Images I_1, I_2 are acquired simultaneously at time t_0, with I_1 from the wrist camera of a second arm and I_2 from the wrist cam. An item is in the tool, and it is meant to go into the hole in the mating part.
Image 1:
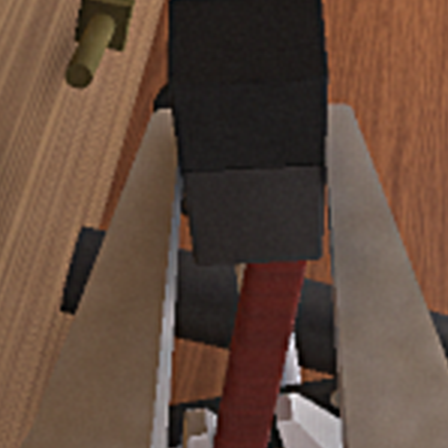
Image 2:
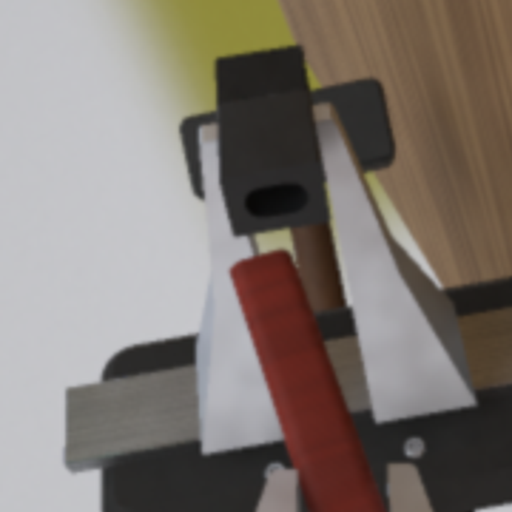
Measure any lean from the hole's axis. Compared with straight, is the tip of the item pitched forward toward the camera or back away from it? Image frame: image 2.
The tip is pitched forward toward the camera.

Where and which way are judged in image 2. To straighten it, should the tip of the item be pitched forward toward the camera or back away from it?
The tip should be pitched back away from the camera.

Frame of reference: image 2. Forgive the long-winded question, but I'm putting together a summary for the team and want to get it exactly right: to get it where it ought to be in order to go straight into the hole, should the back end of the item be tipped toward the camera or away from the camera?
Toward

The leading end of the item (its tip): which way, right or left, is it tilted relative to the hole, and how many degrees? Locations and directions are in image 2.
Left, 12°

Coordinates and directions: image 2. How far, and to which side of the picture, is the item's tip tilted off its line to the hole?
12° to the left

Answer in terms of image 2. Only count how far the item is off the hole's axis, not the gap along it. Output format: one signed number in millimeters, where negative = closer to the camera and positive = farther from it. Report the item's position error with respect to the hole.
-7

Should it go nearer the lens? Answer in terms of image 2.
No

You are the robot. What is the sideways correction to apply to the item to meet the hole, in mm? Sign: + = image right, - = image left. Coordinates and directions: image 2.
+3 mm
